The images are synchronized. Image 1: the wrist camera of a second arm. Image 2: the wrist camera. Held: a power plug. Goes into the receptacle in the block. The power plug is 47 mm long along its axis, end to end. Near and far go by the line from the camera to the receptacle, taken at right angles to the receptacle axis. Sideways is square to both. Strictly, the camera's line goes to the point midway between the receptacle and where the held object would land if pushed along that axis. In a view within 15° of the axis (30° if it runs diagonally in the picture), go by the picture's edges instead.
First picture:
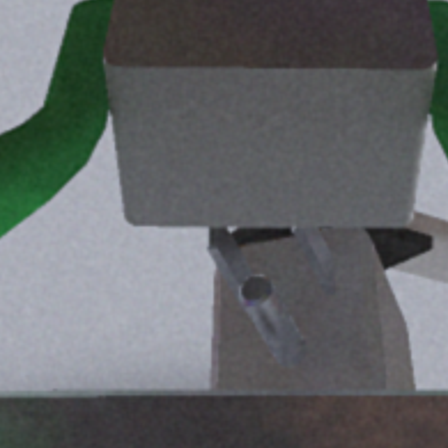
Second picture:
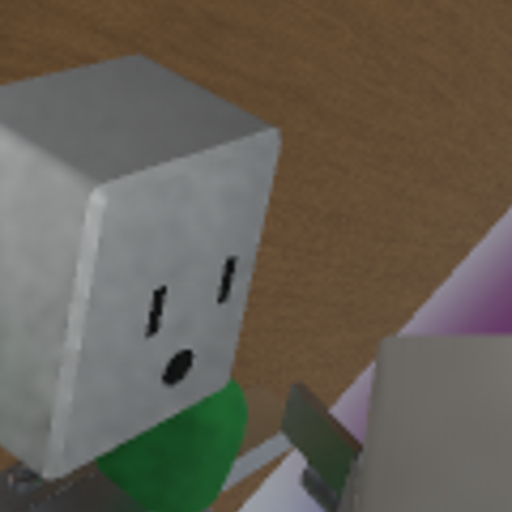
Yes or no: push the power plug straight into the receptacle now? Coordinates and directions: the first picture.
No. Swing the power plug's tail end 18° left, pivoting on its leading end. Move the power plug 1.4 mm left. Then slide it straight in.
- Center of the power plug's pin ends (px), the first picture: (254, 250)
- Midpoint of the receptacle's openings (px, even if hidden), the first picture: (242, 132)
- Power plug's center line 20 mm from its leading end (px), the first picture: (295, 325)
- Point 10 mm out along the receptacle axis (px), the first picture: (243, 184)
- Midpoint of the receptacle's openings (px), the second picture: (185, 329)
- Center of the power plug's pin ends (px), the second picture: (325, 429)
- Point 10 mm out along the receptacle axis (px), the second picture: (244, 367)
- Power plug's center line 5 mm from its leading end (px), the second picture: (349, 455)
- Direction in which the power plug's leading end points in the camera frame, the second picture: [-0.61, -0.41, 0.67]
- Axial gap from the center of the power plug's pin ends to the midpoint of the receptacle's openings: 24.2 mm
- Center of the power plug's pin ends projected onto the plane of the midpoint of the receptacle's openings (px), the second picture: (178, 332)
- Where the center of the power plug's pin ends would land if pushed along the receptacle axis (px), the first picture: (254, 131)
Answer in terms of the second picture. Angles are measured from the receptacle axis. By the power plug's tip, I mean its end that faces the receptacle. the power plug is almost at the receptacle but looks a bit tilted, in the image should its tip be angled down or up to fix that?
its tip should be angled down.
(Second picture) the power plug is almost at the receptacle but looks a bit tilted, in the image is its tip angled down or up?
its tip is angled up.
